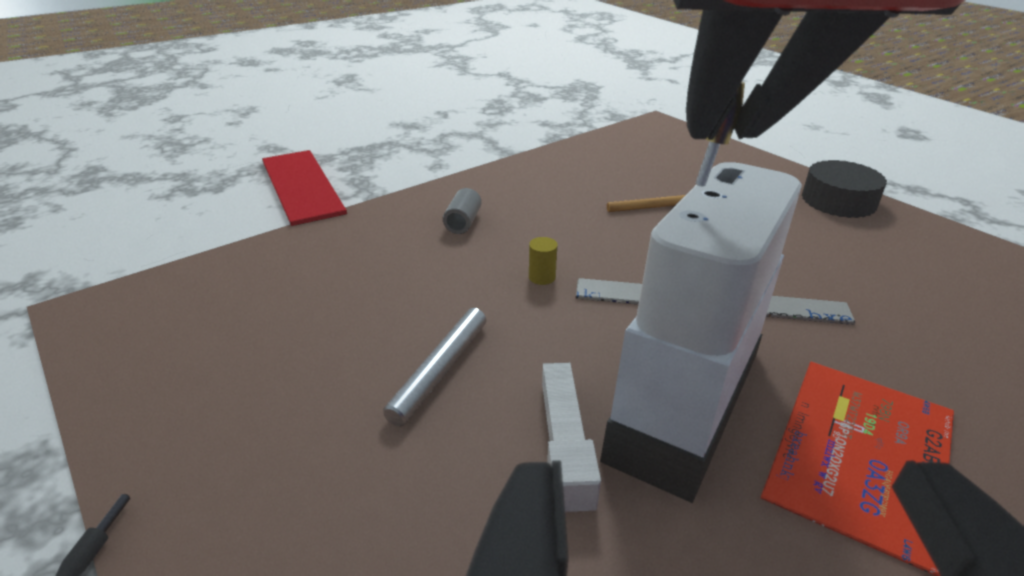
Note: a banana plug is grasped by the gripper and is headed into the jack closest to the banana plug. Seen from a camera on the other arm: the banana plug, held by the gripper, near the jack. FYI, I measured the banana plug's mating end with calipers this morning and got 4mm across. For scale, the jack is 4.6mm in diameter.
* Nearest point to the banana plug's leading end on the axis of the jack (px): [698, 190]
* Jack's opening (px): [692, 216]
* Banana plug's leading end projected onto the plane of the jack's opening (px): [694, 210]
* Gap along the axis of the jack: 0.0106 m
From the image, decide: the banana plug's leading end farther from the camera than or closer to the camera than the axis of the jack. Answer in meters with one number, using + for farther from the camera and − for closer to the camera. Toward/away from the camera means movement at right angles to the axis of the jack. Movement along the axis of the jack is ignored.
0.0057
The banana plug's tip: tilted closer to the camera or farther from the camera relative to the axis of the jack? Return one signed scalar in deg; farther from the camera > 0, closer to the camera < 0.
-4
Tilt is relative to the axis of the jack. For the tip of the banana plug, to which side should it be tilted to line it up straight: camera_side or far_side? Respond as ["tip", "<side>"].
["tip", "far_side"]
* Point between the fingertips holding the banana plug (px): [721, 132]
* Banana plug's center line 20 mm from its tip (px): [717, 134]
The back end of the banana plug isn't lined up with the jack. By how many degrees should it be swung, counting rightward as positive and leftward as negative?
-7°
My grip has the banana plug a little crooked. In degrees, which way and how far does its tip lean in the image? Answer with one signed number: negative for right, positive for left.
7°
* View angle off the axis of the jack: 67 degrees
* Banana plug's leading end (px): [700, 185]
